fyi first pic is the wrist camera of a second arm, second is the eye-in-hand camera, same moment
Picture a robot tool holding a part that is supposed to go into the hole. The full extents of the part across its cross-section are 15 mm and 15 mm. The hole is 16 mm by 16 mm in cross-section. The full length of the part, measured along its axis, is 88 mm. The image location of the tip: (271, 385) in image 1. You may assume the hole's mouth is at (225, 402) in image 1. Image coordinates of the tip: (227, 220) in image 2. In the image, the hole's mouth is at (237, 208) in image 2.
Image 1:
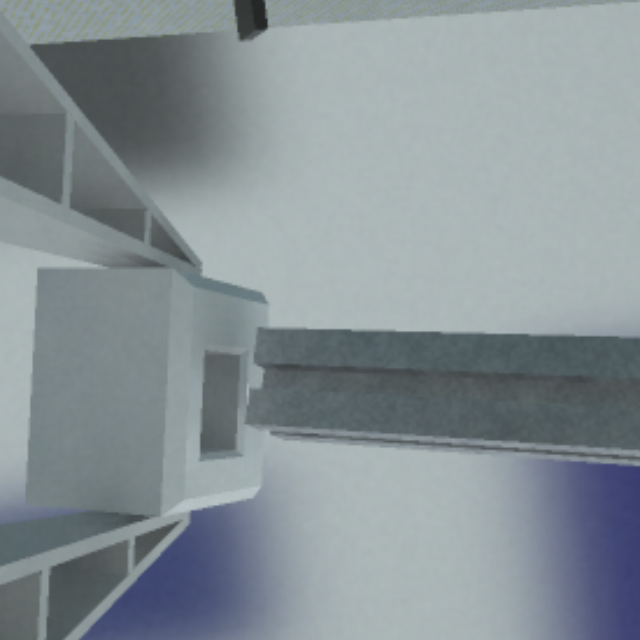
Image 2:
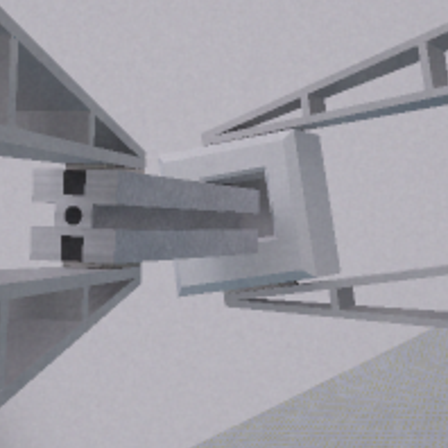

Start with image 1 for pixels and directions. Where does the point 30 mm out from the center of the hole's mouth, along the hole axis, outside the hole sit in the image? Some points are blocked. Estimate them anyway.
(409, 411)

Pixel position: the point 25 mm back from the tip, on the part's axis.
(424, 393)

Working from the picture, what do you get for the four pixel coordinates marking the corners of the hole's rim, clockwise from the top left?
(207, 350), (246, 354), (241, 450), (202, 454)

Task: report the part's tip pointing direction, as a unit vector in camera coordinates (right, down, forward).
[-0.90, -0.03, 0.43]

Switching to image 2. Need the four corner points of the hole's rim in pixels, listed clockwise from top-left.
(203, 181), (263, 170), (273, 235), (212, 245)

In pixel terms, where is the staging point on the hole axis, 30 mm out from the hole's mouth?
(190, 208)

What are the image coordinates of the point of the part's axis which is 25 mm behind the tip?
(195, 219)

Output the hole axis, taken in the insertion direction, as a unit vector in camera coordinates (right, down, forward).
[0.38, 0.02, 0.92]

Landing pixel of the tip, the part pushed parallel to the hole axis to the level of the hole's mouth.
(238, 220)

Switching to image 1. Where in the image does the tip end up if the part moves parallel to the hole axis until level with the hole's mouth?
(226, 383)

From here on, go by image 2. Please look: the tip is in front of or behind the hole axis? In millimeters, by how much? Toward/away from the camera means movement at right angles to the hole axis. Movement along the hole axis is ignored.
In front, 0.3 mm

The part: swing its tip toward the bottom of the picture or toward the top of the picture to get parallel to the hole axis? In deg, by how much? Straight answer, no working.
Up, 1°

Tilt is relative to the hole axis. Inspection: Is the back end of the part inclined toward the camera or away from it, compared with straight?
The back end is inclined 4° toward the camera.

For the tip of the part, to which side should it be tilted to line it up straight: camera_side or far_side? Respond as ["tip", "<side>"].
["tip", "camera_side"]

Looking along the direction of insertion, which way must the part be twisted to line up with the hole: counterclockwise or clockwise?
counterclockwise

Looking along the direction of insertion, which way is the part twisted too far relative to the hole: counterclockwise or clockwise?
clockwise

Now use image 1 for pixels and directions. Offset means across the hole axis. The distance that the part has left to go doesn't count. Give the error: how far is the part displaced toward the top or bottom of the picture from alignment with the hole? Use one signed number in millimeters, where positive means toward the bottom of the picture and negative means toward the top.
-3.0 mm

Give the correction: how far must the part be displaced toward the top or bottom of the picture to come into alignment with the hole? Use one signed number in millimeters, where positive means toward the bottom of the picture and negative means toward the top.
+3.0 mm
